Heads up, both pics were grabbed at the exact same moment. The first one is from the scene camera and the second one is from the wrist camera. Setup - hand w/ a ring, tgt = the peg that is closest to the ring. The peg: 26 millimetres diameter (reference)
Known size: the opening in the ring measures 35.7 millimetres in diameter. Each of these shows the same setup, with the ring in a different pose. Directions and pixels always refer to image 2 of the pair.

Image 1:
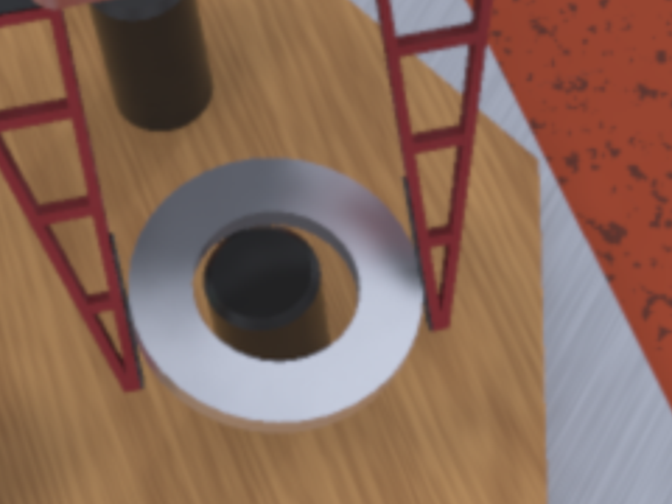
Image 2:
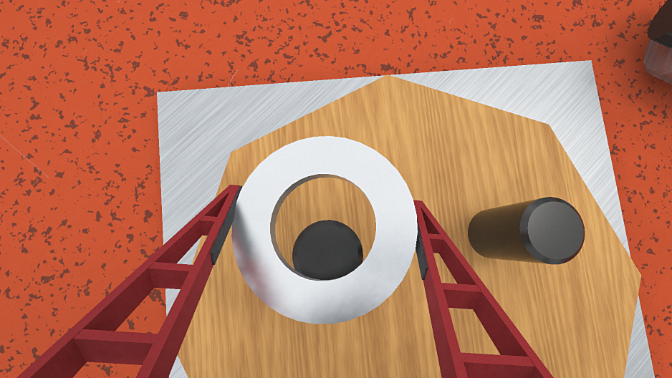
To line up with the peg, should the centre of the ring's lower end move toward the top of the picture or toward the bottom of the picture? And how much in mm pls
Down, 9.8 mm
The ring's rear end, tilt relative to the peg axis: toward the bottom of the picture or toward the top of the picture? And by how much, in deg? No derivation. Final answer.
Up, 2°
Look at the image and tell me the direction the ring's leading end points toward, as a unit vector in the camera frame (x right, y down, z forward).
[0.09, 0.17, 0.98]

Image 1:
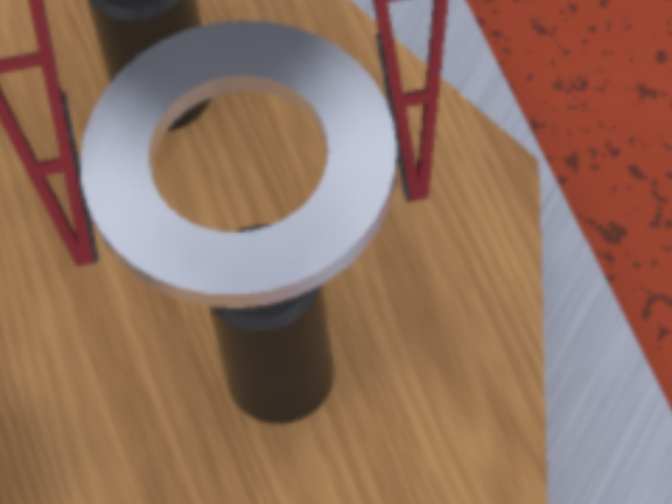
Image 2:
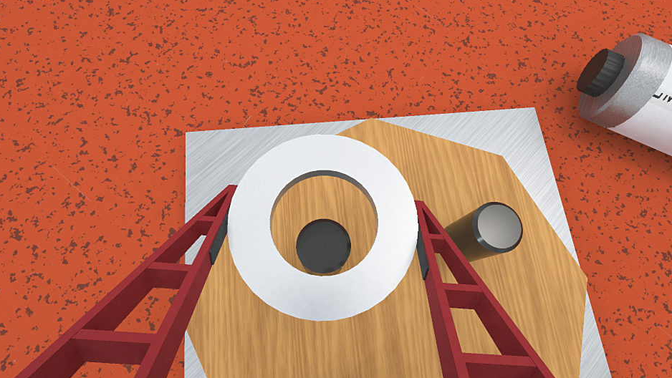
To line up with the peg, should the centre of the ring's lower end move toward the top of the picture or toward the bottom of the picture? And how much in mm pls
0.0 mm
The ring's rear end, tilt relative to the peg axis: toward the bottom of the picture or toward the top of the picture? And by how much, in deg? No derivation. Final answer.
0°
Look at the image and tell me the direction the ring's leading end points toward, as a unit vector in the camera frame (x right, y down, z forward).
[-0.07, 0.28, 0.96]

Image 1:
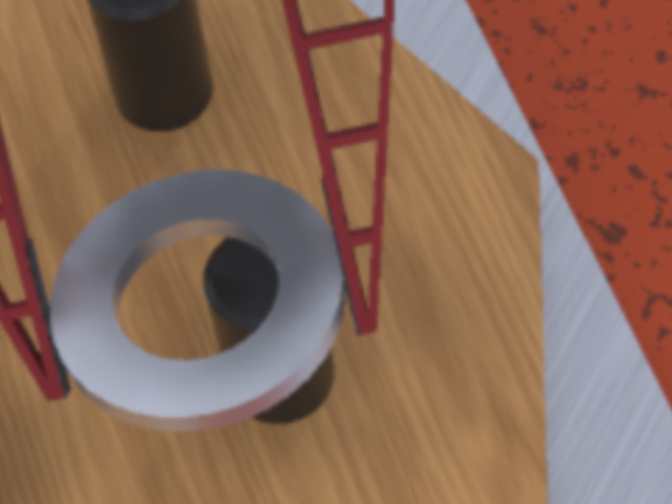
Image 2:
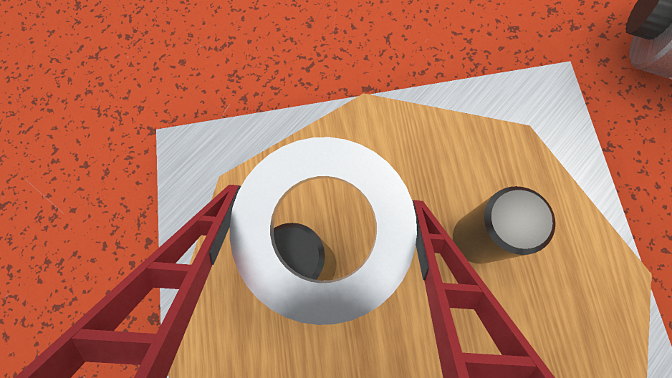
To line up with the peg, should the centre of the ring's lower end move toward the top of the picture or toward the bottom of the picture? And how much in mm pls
Down, 8.8 mm
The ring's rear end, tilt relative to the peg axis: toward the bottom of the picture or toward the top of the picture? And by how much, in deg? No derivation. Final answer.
Down, 9°
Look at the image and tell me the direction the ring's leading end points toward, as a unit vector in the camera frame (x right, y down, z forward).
[-0.02, 0.09, 1.00]

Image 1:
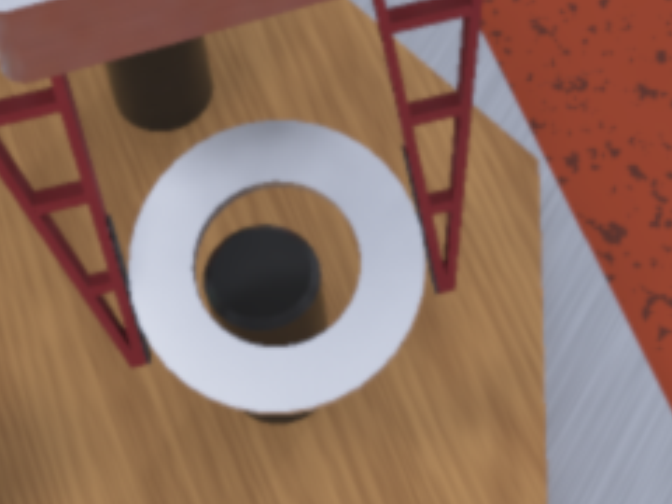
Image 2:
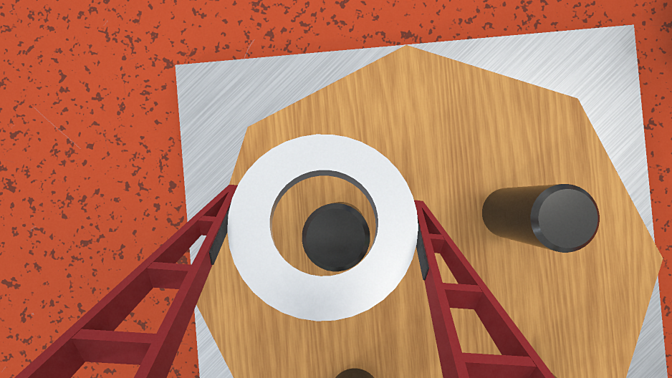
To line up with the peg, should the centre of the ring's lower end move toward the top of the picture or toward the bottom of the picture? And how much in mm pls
Down, 5.8 mm
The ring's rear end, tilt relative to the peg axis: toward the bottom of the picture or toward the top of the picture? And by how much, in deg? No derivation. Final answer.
Up, 16°
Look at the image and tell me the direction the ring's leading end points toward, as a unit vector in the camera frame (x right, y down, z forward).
[-0.07, 0.28, 0.96]

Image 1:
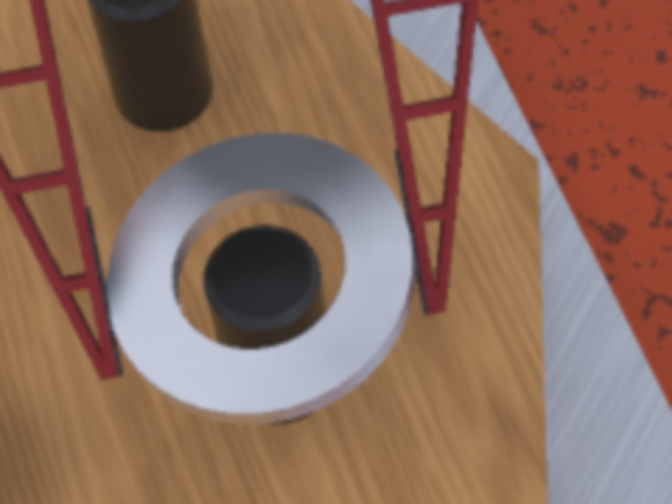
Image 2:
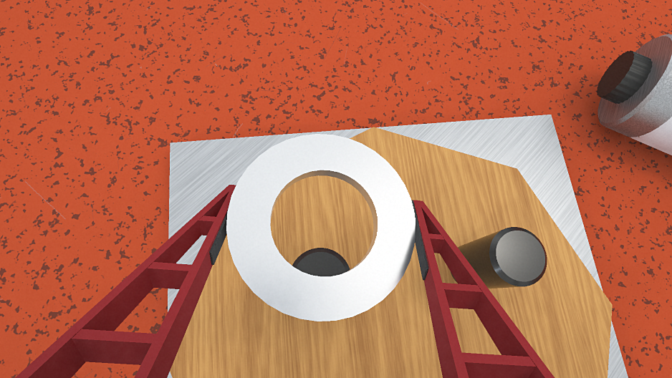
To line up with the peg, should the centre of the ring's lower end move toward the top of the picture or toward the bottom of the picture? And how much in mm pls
Down, 16.7 mm
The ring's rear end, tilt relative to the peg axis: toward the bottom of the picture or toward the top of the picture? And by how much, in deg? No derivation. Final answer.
Down, 1°
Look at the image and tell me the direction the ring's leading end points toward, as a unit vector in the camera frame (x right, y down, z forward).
[-0.18, 0.26, 0.95]

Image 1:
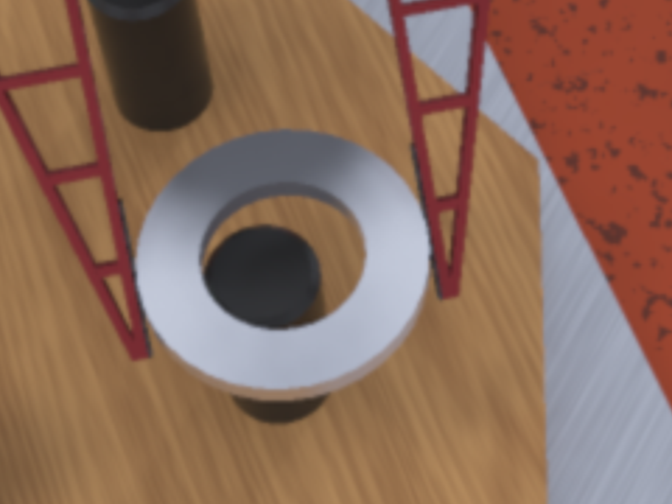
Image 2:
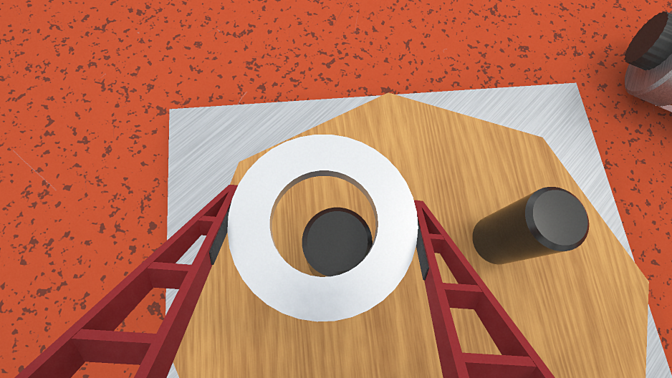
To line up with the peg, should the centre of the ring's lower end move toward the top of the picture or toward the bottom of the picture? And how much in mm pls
Down, 4.1 mm
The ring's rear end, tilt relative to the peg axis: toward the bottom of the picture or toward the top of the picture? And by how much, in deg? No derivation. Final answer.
Down, 1°
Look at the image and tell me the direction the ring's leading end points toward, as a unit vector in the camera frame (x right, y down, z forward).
[-0.08, 0.26, 0.96]
